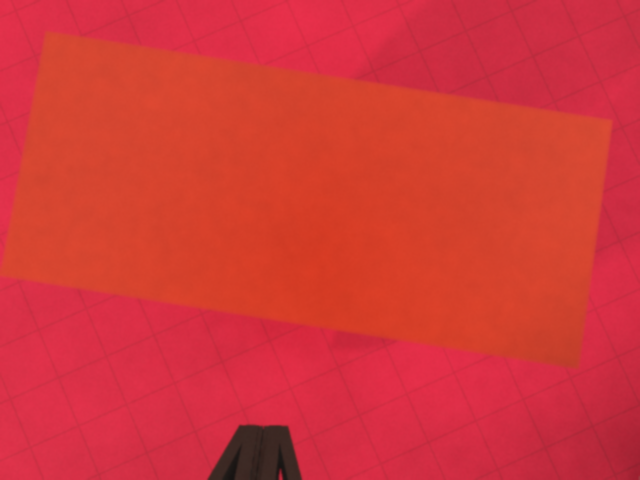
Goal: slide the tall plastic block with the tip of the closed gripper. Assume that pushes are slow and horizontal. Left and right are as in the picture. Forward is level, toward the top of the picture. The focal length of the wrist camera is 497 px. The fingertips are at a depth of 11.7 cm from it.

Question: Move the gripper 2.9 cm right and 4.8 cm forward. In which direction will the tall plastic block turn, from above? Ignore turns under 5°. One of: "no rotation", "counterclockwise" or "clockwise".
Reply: counterclockwise
